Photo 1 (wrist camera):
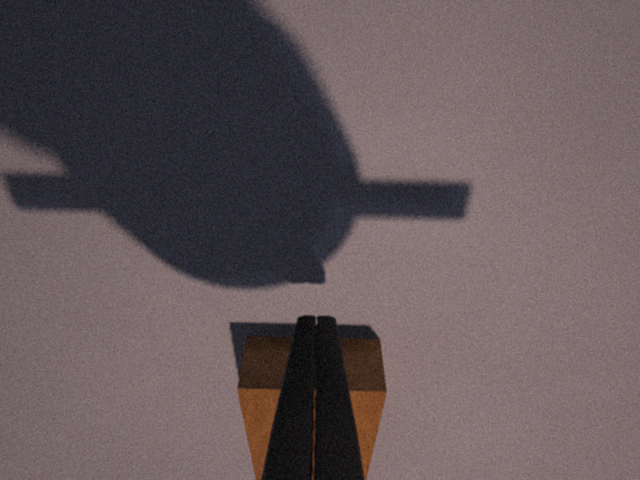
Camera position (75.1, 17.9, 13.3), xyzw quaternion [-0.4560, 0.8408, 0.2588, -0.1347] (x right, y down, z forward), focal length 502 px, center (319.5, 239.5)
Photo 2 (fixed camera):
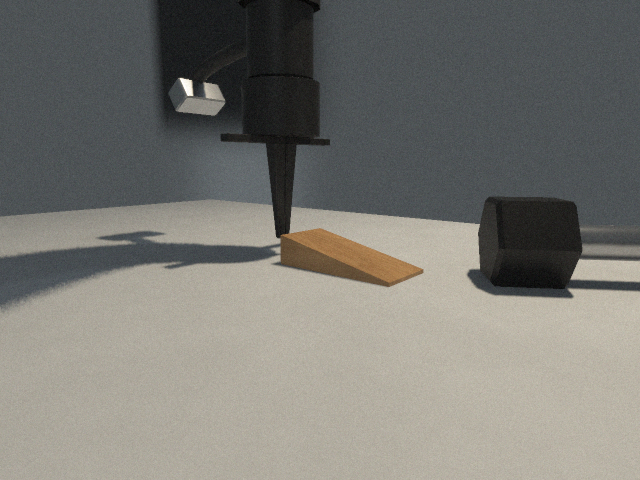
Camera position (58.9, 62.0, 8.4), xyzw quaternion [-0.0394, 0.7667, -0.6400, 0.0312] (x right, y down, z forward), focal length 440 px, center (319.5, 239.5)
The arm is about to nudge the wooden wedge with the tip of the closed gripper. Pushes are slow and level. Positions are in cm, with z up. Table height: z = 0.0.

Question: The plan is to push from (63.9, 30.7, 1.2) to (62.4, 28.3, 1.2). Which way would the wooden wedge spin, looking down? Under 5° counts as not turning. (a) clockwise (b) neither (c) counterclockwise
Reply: a
